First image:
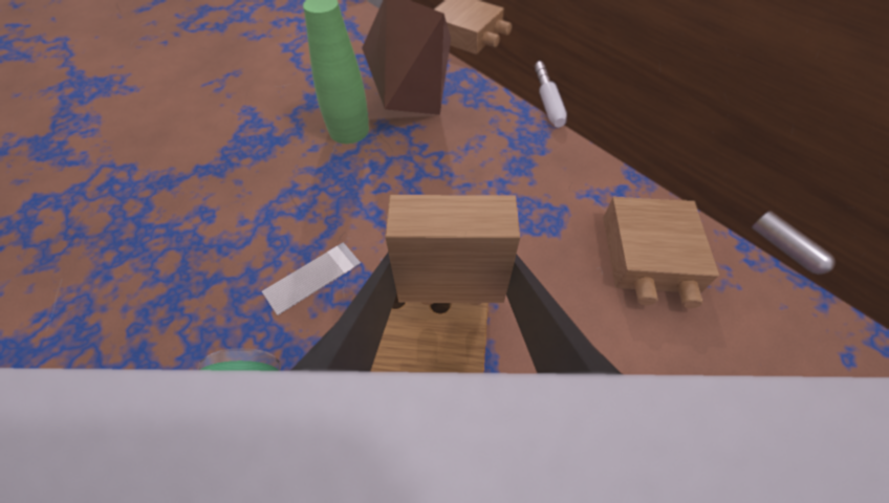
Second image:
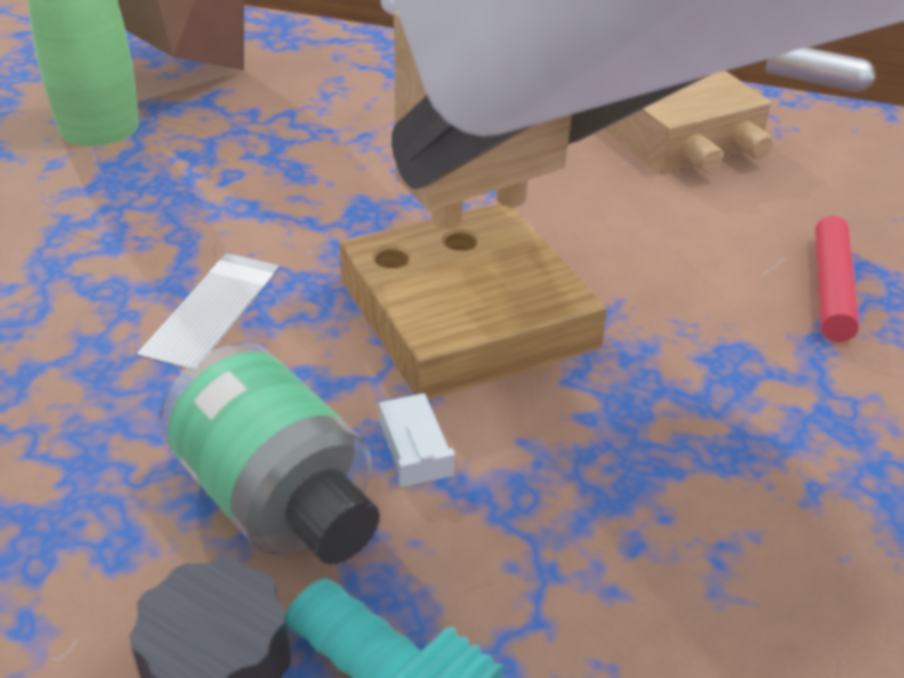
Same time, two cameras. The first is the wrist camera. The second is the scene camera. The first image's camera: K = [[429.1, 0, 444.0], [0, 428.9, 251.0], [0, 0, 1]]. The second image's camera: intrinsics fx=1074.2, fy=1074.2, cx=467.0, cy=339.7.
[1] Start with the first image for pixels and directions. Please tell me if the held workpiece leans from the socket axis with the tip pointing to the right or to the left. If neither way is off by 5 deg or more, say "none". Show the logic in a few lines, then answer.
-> Tip at (451, 296)
50 mm back along its center line: (452, 231)
If it were straight, that would be at (453, 228)
The difference has a component of 1.2 px to the left
At about 2.86 px/mm, that's 1.2 / 2.86 = 0.4 mm
Its rear end leans asin(0.4 / 50) = 0° that way
Answer: none
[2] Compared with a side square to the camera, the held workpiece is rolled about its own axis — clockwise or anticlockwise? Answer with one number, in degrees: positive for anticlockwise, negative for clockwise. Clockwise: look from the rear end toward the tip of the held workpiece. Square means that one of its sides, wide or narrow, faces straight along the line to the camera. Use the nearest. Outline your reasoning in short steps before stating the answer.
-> Across its tip, its midline runs from (418, 296) to (484, 296)
Square to the camera, that would run from (418, 296) to (484, 297)
So it's rolled about 1° anticlockwise
Answer: 1
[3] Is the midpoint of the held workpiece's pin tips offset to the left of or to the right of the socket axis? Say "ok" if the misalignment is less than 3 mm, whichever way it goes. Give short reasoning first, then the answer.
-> Tip at (451, 296), socket at (417, 301)
Gap along the axis ≈ 9.1 mm
Pushed straight in, it lands at (450, 306)
Its miss has a component of 32.8 px to the right
Scale that way ≈ 2.15 px/mm
Offset = 32.8 / 2.15 = 15.3 mm
Answer: right
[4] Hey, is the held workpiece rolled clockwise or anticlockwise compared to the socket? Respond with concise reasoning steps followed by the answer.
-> Across its tip, its midline runs from (418, 296) to (484, 296)
Matched to the socket, that would run from (418, 293) to (484, 300)
So it's rolled about 6° anticlockwise
Answer: anticlockwise
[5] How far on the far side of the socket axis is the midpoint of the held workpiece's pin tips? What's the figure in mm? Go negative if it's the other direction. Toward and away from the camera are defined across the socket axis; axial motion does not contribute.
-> -3.2
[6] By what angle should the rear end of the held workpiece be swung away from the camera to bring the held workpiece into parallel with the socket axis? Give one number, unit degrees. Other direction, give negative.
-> 2
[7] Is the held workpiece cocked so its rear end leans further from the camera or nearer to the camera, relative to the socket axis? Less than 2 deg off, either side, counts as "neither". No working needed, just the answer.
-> neither
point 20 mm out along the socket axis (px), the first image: (415, 279)
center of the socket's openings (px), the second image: (426, 248)
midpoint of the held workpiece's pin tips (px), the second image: (479, 209)
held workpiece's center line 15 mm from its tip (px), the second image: (481, 163)
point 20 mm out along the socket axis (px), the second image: (427, 186)
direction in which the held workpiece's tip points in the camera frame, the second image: [-0.04, 0.75, 0.66]
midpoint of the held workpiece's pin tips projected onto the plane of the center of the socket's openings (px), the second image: (478, 237)
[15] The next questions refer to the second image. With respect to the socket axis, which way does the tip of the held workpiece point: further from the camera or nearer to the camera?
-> further
